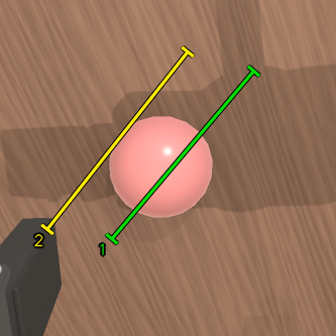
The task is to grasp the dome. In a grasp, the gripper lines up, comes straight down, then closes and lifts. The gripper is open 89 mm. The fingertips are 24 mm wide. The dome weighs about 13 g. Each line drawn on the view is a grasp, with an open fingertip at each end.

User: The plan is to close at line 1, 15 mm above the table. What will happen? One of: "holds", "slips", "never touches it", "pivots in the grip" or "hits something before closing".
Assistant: slips
